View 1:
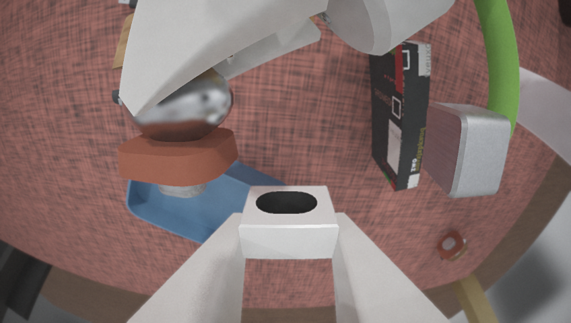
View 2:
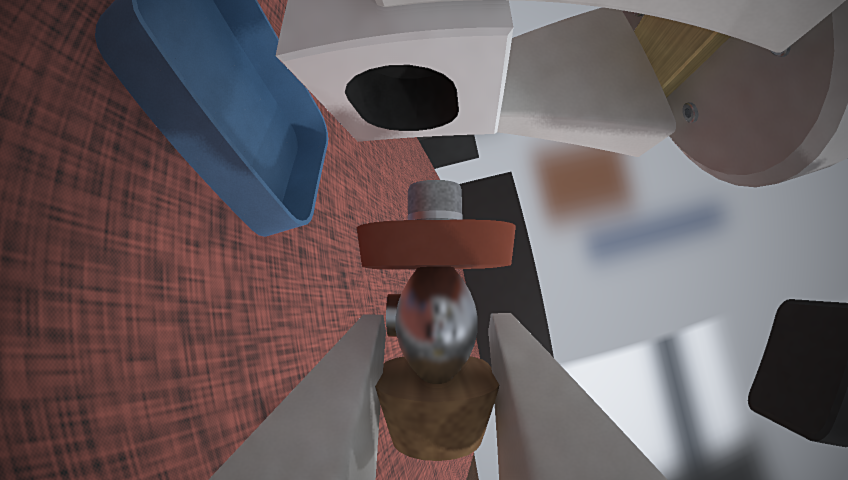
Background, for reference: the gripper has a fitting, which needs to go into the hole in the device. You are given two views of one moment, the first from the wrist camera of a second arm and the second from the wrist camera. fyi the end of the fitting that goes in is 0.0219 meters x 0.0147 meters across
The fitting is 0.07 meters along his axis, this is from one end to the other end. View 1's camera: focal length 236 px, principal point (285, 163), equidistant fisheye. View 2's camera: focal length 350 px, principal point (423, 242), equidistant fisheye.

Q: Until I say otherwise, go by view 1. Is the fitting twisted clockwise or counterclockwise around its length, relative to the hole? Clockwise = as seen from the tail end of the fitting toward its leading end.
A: clockwise

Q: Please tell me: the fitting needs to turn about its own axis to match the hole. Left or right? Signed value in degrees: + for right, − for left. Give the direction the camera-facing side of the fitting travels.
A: 8

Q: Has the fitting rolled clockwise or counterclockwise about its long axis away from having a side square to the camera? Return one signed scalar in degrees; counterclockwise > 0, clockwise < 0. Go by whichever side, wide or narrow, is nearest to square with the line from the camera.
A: -36

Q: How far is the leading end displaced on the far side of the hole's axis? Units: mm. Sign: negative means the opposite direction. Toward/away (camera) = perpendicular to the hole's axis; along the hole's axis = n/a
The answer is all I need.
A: 11.6

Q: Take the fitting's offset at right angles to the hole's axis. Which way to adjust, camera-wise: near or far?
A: Near.

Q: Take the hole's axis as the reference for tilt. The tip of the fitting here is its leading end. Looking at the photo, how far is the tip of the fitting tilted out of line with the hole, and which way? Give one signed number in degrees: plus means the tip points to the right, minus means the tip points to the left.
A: -2°

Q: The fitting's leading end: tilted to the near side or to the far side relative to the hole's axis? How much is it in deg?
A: far side, 1°

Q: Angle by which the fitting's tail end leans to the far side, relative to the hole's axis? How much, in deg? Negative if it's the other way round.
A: -1

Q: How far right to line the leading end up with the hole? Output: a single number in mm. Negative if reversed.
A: 42.0

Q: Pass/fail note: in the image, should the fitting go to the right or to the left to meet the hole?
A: To the right

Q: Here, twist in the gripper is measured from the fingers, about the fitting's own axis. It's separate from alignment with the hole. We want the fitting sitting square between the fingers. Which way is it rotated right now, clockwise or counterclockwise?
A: Right now it's rotated clockwise, by 2°.
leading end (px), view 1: (182, 188)
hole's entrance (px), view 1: (286, 201)
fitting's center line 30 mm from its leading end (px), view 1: (172, 117)
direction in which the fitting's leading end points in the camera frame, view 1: [-0.02, 0.93, 0.38]
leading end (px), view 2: (434, 189)
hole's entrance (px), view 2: (405, 103)
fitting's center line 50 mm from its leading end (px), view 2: (436, 367)
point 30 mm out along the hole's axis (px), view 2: (405, 286)
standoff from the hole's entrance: 5.5 mm
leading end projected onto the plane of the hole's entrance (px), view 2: (433, 171)
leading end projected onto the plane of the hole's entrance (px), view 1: (185, 199)

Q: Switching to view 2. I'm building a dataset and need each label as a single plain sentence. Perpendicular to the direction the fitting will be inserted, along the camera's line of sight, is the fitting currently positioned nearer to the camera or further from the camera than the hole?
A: It is positioned further from the camera.

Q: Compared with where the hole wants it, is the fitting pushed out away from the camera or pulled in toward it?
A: Pushed out
